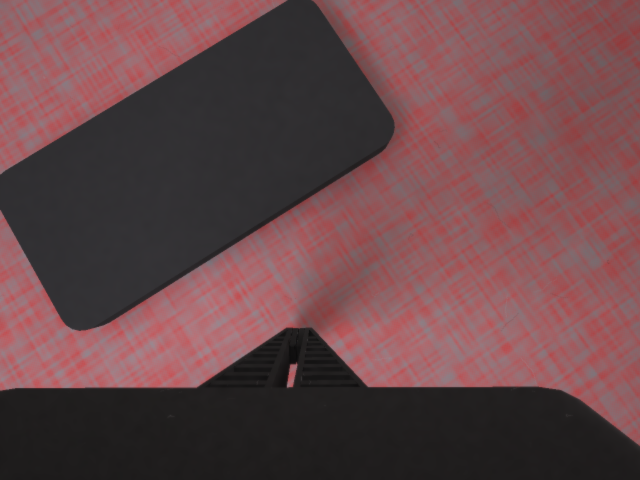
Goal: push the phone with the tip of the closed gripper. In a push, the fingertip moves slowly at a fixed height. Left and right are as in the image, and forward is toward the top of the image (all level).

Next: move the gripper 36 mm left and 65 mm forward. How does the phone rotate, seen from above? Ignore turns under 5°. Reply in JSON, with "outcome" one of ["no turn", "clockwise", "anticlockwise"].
{"outcome": "no turn"}

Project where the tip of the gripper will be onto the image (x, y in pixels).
(213, 178)
